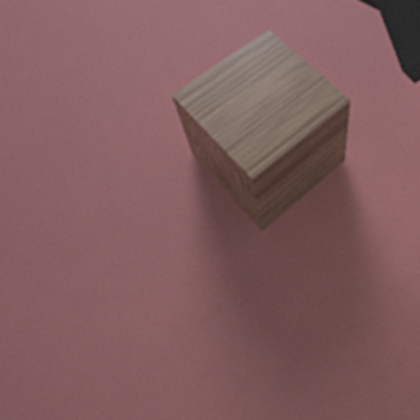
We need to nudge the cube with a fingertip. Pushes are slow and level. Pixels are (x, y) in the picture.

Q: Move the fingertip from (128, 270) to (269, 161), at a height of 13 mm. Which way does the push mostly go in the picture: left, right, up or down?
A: right

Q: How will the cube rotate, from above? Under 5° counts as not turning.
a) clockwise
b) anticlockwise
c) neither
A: b
